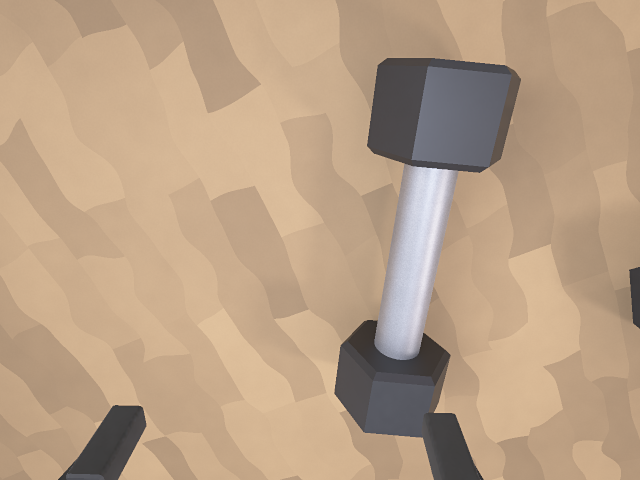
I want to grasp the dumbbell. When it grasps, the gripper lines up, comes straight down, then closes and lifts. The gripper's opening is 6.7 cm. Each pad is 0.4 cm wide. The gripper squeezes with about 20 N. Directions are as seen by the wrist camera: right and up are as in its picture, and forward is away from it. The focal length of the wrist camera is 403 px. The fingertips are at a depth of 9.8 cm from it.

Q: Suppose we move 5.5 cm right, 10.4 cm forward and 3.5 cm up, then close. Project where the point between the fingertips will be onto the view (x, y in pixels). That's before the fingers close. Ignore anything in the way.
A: (412, 257)

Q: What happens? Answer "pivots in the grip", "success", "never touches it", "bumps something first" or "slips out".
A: success

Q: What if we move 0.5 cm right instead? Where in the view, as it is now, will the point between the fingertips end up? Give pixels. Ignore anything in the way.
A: (302, 419)

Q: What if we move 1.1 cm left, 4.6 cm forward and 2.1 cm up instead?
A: (264, 303)

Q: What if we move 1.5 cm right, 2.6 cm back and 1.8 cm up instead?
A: (351, 383)

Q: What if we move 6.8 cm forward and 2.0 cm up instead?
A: (298, 297)

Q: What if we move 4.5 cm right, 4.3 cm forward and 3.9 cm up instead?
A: (423, 252)

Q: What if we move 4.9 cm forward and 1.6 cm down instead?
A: (295, 402)

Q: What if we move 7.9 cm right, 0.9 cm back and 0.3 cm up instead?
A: (638, 422)
